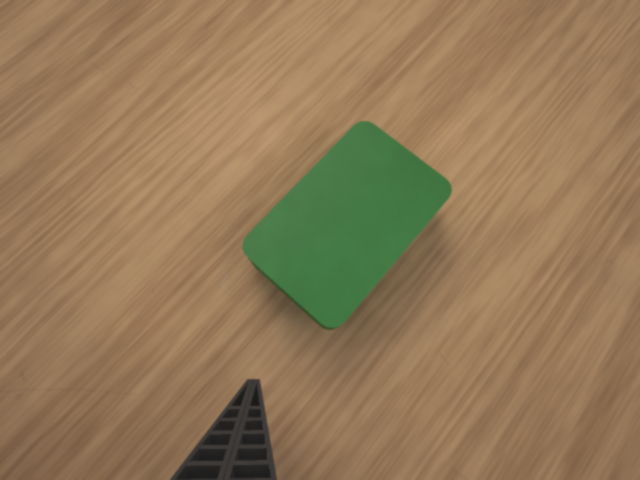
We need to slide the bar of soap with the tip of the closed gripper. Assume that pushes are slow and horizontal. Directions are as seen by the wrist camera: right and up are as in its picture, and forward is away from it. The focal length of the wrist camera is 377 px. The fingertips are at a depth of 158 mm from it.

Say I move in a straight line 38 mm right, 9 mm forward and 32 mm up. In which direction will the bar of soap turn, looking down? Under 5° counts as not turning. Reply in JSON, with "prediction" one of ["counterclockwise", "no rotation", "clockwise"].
{"prediction": "counterclockwise"}
